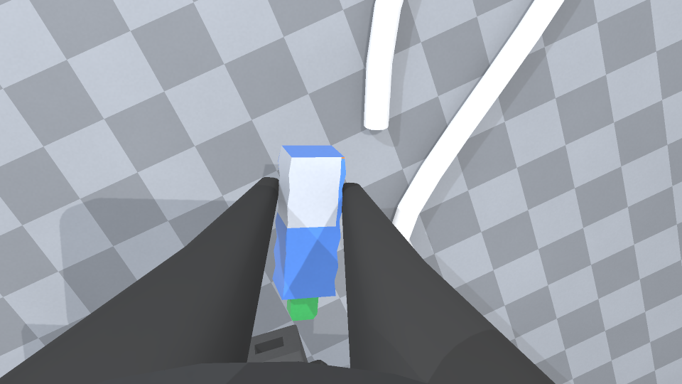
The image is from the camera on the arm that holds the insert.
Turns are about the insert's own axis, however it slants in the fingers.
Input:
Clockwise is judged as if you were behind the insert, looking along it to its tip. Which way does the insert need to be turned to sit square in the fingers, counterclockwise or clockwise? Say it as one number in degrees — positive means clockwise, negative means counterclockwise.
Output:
16
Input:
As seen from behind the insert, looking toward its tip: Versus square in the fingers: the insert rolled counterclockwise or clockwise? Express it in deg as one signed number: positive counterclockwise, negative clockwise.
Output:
16
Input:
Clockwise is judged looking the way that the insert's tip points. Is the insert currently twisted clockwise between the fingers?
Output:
no
